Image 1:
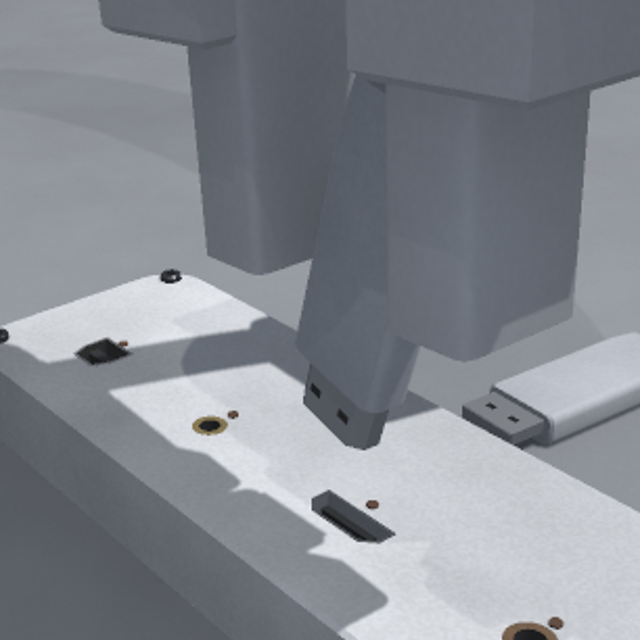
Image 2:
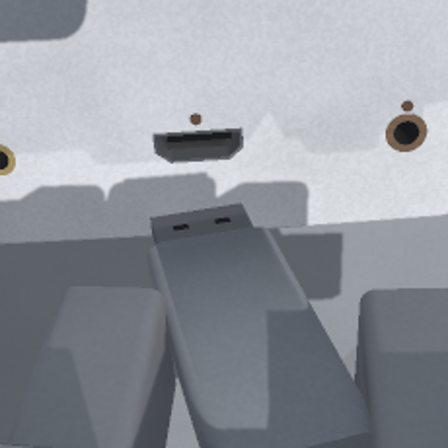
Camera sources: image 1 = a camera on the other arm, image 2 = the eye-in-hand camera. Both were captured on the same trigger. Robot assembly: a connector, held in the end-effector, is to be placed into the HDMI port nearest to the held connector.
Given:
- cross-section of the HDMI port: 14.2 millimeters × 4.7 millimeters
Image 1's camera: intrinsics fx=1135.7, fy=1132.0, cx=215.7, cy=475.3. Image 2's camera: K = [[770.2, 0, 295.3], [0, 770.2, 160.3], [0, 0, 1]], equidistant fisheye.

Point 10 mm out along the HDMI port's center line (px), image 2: [196, 174]
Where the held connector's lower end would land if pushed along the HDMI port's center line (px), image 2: [200, 162]

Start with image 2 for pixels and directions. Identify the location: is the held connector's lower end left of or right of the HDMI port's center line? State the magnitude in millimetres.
Right, 1 mm
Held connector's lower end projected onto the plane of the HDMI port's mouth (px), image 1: [333, 526]
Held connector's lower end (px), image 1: [335, 420]

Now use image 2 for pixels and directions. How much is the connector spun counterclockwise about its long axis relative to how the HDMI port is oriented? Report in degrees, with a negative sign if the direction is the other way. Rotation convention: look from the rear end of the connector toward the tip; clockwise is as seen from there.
-1.9
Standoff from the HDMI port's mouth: 19 mm
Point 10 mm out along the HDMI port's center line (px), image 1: [349, 465]
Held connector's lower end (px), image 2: [196, 222]
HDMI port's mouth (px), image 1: [348, 518]

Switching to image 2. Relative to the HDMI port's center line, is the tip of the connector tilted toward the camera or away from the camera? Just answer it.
Away

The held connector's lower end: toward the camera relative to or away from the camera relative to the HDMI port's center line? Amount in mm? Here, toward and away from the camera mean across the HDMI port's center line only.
Away, 3 mm

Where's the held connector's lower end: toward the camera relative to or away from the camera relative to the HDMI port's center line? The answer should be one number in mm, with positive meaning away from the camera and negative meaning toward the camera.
+3

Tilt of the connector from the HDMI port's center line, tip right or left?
Left
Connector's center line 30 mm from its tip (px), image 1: [380, 245]
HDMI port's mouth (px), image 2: [198, 146]
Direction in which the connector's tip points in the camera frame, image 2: [-0.31, -0.44, 0.85]

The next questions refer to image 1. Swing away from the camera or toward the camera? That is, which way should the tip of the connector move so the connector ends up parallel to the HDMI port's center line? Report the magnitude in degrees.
Toward, 9.8°
